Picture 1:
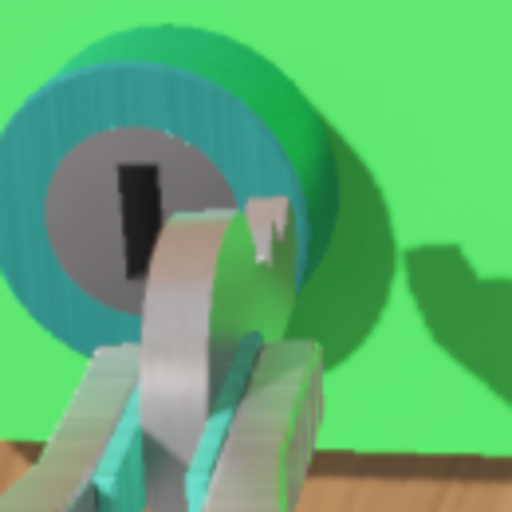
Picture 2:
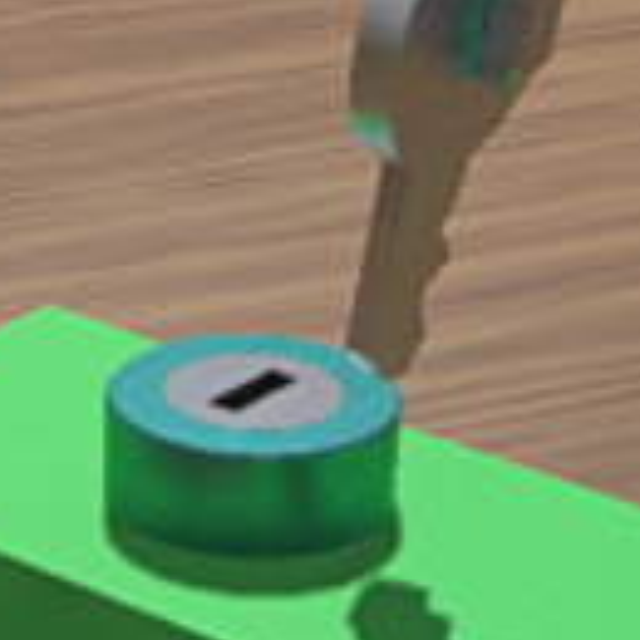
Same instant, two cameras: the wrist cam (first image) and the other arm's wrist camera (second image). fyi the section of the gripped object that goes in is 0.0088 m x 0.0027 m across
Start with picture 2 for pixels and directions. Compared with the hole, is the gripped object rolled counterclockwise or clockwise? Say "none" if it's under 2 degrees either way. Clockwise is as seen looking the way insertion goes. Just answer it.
none

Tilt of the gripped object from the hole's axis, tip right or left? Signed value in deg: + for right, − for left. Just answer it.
-7.1

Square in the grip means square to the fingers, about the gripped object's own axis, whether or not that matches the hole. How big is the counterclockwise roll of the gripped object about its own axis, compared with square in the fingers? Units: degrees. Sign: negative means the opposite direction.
0.0

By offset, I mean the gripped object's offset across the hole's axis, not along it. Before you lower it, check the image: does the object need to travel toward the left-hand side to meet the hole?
Yes

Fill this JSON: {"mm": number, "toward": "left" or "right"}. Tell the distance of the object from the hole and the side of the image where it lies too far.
{"mm": 10, "toward": "right"}

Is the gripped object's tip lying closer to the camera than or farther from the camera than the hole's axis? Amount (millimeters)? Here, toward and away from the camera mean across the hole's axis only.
5 mm closer

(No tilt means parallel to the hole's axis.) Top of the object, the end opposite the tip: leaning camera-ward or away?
Camera-ward
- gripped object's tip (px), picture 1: [276, 230]
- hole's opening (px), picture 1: [142, 222]
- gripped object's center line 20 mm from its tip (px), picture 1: [233, 337]
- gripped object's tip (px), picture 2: [382, 372]
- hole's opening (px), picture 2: [253, 391]
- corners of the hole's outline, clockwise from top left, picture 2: [204, 403], [270, 368], [301, 379], [235, 414]
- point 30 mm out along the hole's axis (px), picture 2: [270, 38]
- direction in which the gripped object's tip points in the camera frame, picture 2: [-0.14, 0.83, 0.54]
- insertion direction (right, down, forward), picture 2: [-0.02, 0.87, 0.49]
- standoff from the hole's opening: 5 mm
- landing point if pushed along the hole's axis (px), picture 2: [378, 425]
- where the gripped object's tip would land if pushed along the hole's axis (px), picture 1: [294, 206]

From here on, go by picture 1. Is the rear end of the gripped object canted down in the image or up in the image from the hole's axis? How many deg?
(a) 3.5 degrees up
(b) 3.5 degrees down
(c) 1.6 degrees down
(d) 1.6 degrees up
d

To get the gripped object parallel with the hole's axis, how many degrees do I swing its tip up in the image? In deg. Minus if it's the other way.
1.6
